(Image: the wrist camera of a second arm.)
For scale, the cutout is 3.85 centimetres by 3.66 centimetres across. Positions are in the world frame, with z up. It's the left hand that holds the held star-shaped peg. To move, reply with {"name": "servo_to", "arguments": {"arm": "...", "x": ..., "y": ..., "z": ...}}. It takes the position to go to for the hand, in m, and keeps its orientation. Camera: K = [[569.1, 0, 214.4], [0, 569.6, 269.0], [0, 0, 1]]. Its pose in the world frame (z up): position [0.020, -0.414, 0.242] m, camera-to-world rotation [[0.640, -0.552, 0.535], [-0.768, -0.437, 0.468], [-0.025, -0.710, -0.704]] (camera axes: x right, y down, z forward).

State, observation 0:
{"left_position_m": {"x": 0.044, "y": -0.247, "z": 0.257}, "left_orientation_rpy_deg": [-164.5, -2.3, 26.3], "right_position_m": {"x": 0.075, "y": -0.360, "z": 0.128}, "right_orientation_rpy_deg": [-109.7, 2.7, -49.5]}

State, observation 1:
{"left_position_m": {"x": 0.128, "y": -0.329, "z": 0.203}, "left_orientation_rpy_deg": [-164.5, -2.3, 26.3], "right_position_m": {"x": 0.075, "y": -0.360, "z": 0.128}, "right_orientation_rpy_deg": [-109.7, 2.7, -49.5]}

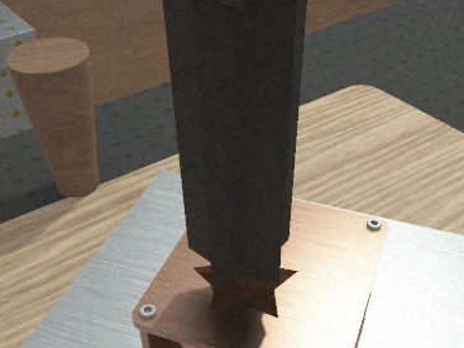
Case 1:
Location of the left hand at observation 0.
{"x": 0.044, "y": -0.247, "z": 0.257}

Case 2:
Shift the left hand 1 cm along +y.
{"name": "servo_to", "arguments": {"arm": "left", "x": 0.128, "y": -0.319, "z": 0.203}}

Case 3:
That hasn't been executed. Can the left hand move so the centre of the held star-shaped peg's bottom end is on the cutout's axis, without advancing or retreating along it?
{"name": "servo_to", "arguments": {"arm": "left", "x": 0.129, "y": -0.330, "z": 0.203}}
